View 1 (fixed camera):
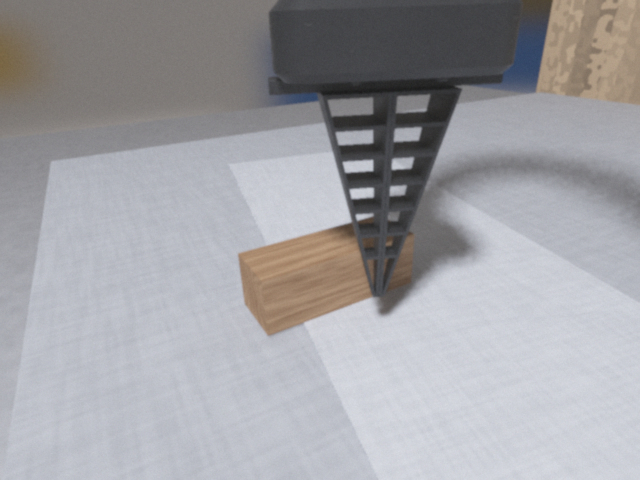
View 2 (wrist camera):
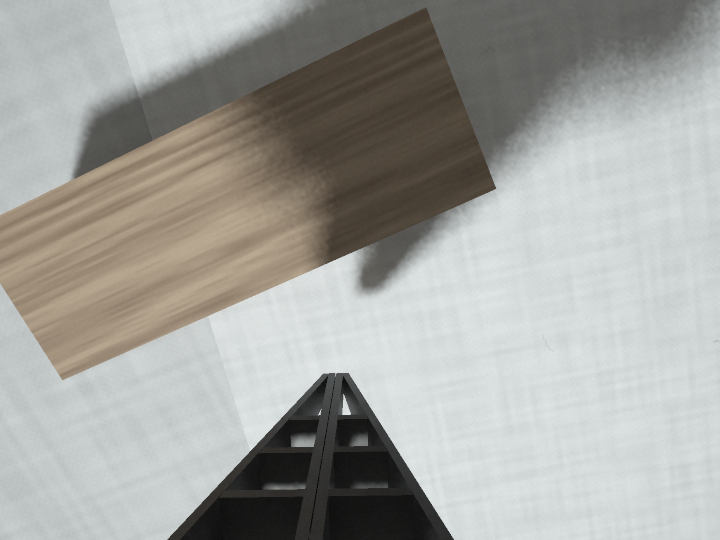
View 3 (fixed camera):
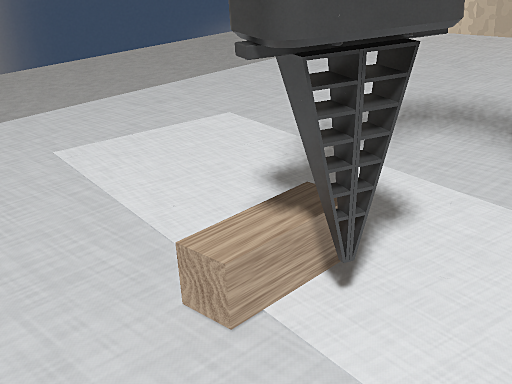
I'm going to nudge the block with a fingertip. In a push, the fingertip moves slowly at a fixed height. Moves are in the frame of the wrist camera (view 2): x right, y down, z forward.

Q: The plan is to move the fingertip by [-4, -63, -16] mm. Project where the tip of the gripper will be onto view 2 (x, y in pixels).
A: [314, 112]

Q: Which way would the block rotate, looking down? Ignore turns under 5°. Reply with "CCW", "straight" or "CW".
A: CCW

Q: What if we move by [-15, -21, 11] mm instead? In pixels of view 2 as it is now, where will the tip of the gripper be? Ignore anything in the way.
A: [282, 295]

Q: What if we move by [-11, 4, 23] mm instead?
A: [301, 377]
